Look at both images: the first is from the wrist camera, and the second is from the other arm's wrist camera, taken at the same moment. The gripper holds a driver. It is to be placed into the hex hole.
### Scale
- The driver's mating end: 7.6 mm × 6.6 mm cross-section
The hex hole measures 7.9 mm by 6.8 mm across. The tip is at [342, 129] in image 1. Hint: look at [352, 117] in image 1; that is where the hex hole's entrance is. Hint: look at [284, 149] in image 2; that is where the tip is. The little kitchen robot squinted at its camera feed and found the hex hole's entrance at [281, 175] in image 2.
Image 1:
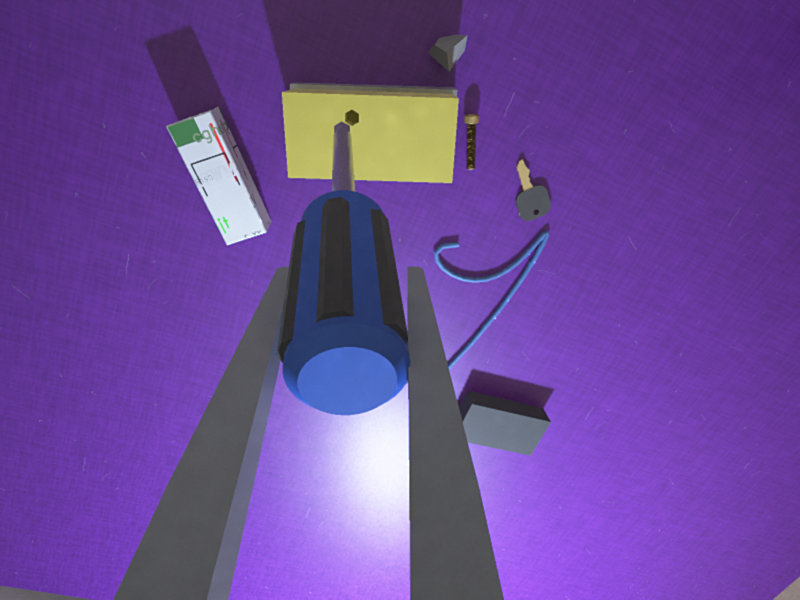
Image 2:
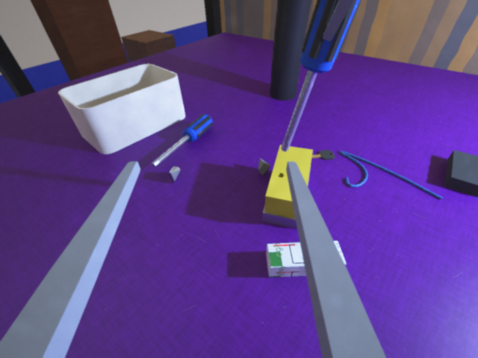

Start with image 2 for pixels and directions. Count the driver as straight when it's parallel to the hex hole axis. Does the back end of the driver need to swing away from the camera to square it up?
No
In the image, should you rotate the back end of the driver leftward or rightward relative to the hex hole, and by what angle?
Leftward, 11°
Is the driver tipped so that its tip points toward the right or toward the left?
Its tip points toward the left.
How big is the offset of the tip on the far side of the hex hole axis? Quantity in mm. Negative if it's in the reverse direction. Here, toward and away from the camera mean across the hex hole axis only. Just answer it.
-0.5
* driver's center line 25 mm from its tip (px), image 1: [342, 151]
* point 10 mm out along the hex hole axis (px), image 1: [350, 120]
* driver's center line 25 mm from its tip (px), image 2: [291, 129]
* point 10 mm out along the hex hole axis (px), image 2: [281, 169]
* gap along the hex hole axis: 39.0 mm
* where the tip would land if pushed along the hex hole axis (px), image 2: [281, 175]
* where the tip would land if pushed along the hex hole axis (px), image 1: [351, 119]
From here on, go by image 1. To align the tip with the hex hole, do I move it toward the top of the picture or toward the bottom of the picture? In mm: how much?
0.6 mm up
